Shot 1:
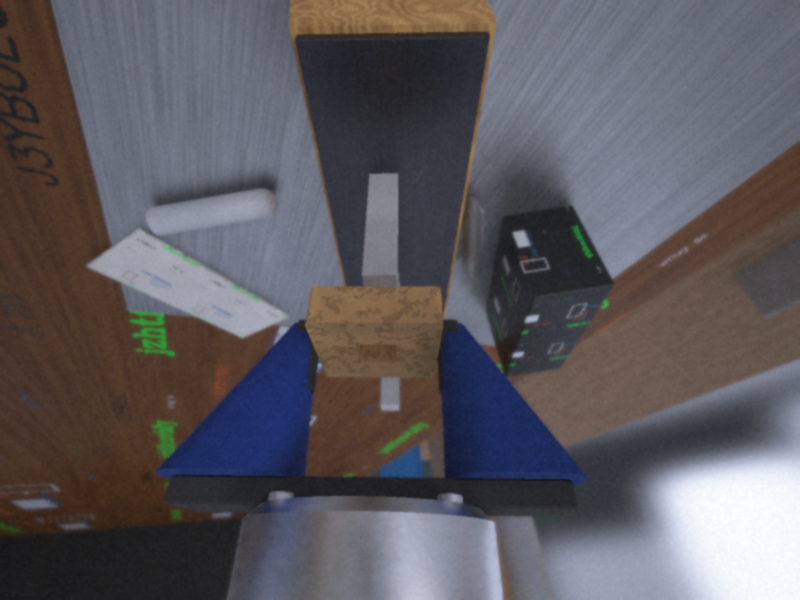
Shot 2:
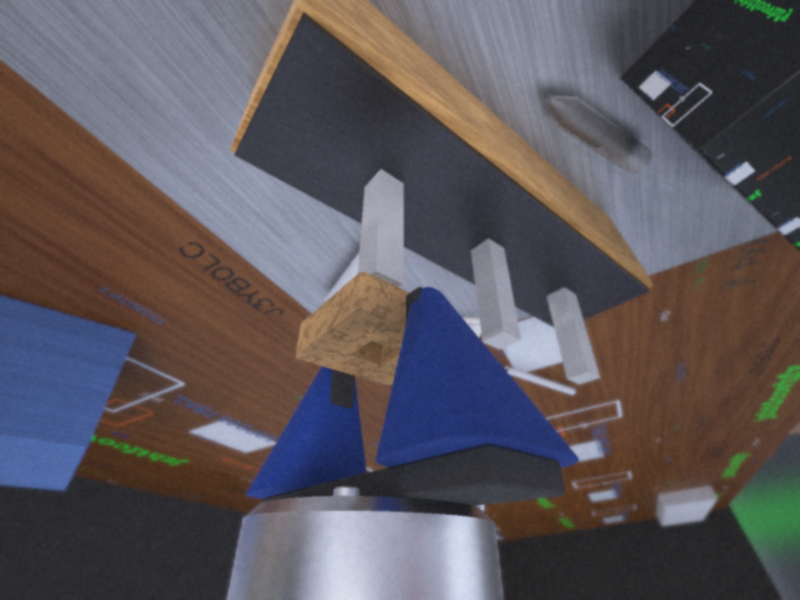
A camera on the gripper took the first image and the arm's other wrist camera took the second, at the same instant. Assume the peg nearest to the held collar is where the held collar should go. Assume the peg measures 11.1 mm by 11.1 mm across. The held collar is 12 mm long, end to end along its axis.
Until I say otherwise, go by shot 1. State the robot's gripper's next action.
It's lined up and straight, so guide it straight on.
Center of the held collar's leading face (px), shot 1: (378, 319)
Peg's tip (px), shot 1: (380, 285)
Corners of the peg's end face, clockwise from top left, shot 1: (362, 275), (396, 275), (397, 294), (364, 294)
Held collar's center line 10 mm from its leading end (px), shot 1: (377, 348)
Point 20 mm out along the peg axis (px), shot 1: (377, 338)
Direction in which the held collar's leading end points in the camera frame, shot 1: [0.02, -0.84, 0.55]
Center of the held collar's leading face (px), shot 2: (377, 320)
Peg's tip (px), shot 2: (379, 285)
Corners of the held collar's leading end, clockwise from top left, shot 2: (299, 324), (361, 269), (460, 315), (389, 355)
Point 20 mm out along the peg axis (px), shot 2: (377, 338)
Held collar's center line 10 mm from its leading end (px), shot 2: (376, 348)
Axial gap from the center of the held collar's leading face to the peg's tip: 13 mm
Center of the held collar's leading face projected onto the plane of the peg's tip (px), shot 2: (379, 285)
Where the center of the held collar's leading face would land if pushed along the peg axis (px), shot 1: (380, 285)
